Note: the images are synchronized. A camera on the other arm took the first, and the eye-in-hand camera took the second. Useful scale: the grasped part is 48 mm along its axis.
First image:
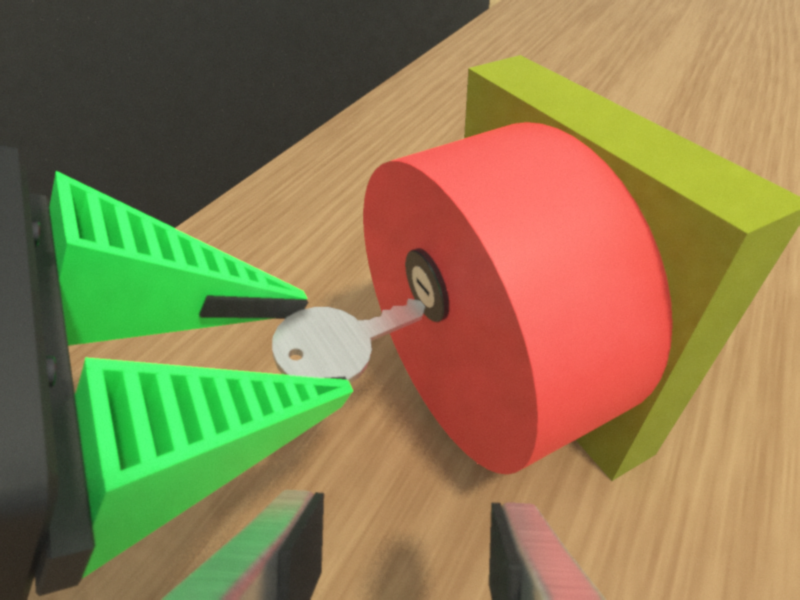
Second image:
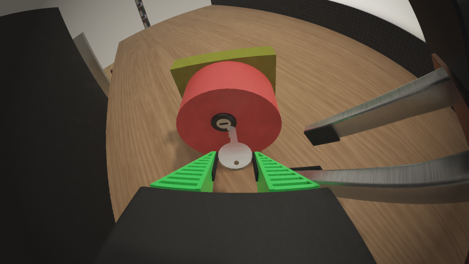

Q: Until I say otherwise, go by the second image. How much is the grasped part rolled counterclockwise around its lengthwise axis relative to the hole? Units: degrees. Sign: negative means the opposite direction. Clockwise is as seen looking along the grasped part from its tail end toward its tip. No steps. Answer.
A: -8

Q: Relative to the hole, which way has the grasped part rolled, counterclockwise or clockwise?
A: clockwise
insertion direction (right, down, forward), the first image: [0.88, -0.35, 0.32]

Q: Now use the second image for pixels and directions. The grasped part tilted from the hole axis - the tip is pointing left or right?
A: left
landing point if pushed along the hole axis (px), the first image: (433, 301)
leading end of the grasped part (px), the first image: (422, 305)
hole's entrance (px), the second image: (223, 123)
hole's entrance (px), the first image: (422, 286)
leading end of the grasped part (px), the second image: (230, 126)
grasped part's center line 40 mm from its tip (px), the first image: (304, 354)

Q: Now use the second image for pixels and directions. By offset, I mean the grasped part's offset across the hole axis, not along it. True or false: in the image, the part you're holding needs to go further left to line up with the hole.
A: True

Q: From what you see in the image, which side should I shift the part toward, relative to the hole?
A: The left
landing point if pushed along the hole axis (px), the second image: (230, 123)

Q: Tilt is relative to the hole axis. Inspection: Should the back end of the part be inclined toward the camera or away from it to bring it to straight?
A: The back end should be inclined 9° away from the camera.

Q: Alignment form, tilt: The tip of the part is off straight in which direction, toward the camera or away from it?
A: The tip is off straight by 9° away from the camera.
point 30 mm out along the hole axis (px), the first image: (335, 321)
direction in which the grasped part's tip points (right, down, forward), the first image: [0.82, -0.32, 0.48]

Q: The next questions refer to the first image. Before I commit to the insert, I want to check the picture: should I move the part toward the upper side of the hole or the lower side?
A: Move it toward the upper side in the picture.

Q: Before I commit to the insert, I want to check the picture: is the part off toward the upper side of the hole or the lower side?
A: It's off toward the lower side in the picture.

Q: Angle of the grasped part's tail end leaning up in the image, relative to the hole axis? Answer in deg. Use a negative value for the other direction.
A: 0
